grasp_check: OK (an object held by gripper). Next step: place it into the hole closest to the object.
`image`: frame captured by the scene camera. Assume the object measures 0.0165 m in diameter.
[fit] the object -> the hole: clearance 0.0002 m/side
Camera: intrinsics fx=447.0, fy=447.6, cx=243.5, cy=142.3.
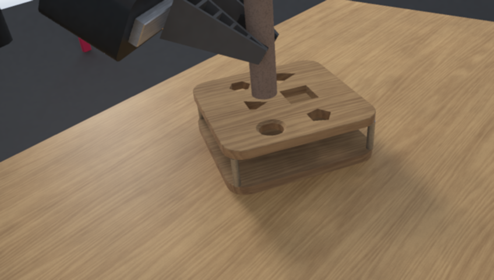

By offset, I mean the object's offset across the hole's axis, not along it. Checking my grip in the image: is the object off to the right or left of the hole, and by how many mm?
Left, 3.1 mm

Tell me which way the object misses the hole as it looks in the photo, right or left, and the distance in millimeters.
Left, 3.1 millimeters

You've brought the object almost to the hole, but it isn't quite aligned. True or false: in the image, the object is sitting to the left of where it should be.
True

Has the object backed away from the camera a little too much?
Yes

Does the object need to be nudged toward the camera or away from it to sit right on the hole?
Toward it

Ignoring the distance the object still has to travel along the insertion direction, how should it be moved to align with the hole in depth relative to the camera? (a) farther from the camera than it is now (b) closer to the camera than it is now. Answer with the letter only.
b
